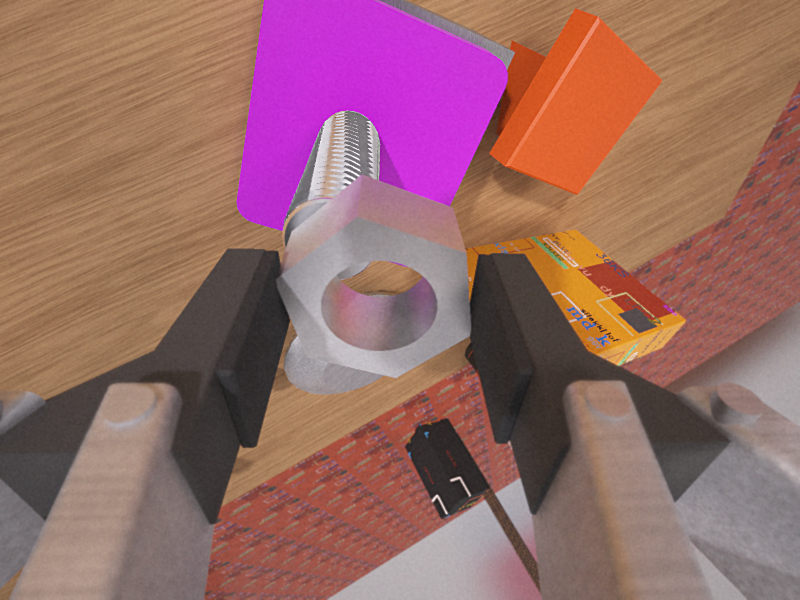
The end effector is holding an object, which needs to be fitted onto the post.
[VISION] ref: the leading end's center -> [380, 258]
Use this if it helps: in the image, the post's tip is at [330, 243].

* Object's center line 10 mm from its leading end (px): [379, 286]
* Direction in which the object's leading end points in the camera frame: [-0.05, -0.62, 0.78]
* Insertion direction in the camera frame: [-0.05, -0.62, 0.78]
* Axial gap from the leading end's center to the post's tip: 0 mm
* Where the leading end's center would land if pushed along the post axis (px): [380, 257]
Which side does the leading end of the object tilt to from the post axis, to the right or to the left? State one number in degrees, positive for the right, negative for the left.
0
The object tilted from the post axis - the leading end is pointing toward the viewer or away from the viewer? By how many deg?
0°
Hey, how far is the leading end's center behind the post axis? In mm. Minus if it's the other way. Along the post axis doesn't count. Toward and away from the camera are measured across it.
2
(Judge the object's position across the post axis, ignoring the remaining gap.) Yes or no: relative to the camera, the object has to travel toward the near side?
Yes
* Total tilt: 0°
